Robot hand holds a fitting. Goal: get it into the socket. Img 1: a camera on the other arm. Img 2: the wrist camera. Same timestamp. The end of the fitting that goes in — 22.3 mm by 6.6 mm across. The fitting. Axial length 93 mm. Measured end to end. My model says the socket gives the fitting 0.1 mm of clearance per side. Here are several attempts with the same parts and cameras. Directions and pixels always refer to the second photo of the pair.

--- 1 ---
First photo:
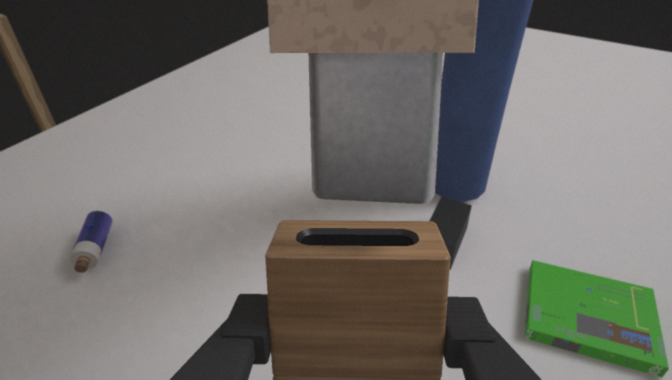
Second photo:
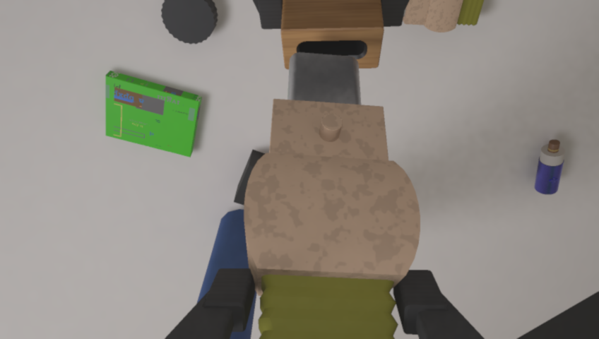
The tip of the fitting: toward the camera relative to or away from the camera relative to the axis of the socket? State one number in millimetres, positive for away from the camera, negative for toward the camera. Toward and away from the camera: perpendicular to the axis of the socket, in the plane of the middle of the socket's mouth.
-5.0
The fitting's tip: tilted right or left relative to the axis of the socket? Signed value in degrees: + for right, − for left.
0
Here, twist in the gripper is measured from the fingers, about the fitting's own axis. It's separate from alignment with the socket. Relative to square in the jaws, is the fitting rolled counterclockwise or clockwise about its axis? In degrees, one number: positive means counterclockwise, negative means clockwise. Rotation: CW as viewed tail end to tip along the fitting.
-7
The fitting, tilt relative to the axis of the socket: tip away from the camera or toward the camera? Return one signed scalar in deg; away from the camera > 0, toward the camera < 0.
0
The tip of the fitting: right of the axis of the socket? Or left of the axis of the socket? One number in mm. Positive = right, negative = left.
-2.7
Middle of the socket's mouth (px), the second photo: [331, 50]

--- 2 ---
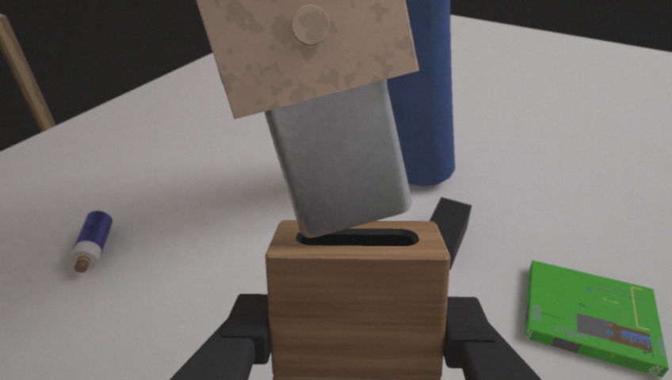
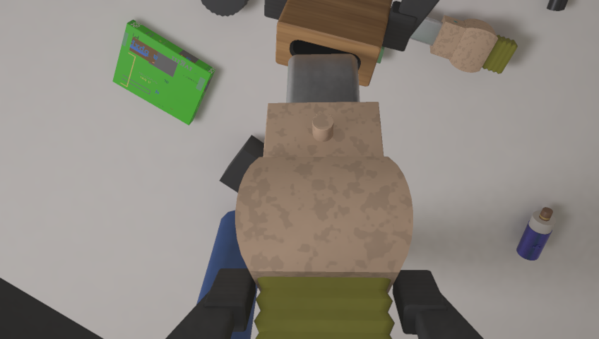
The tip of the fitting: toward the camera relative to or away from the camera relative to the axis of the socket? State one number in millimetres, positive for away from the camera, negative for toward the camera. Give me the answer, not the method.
-1.9
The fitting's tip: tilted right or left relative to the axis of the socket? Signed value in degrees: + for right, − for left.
-14
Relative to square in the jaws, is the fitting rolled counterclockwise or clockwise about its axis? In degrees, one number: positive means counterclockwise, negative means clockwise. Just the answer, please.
0
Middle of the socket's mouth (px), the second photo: [324, 56]

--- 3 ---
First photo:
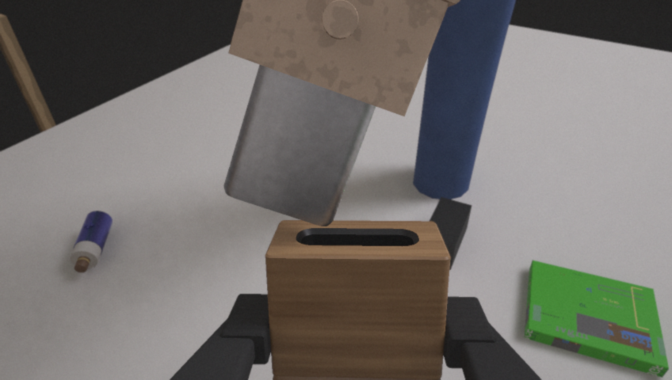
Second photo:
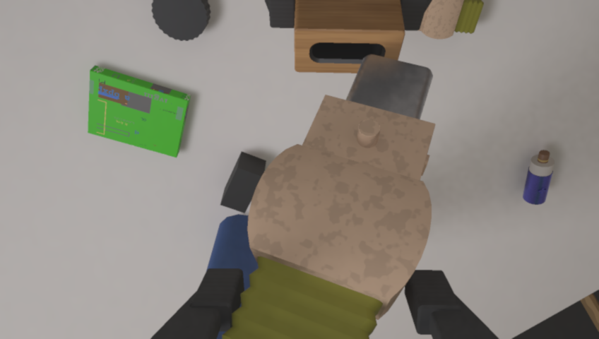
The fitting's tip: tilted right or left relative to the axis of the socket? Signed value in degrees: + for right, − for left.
20
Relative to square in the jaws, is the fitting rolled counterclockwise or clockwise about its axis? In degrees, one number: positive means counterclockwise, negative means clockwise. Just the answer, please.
0
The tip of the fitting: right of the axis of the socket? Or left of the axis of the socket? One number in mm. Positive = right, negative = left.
15.4
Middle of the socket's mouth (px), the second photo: [347, 53]
